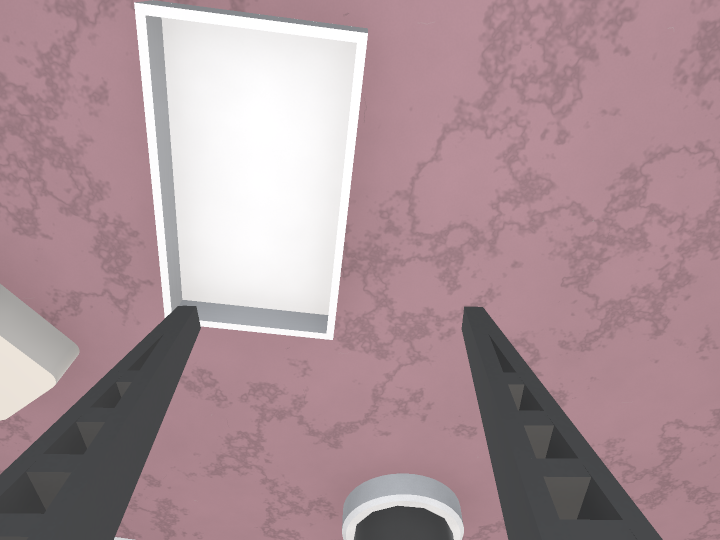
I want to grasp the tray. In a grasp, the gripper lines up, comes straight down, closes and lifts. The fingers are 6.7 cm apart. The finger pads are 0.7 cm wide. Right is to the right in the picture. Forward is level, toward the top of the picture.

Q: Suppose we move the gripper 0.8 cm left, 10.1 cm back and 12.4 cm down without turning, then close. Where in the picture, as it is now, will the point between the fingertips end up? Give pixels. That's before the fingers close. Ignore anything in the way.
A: (336, 334)

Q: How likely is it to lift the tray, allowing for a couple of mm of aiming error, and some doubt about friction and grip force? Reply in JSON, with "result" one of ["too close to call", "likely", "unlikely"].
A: {"result": "unlikely"}

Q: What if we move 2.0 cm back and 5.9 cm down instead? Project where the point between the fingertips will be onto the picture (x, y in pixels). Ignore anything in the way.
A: (342, 268)

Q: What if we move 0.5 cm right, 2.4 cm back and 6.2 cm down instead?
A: (355, 273)

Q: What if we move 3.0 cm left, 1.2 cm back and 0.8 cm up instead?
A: (212, 375)

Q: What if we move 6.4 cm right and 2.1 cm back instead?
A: (567, 381)
